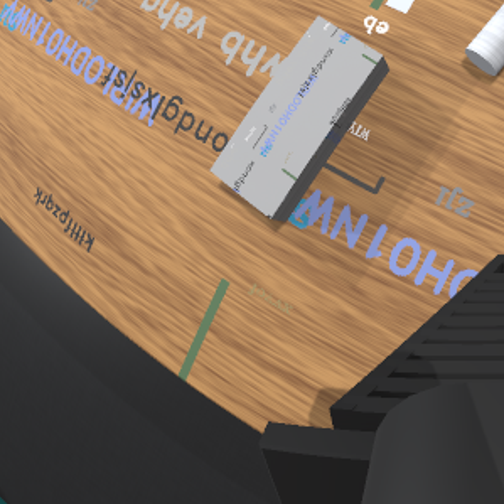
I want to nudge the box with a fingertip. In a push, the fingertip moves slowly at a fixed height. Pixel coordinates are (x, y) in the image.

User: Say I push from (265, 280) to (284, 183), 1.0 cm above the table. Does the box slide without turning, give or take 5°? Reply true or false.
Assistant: true
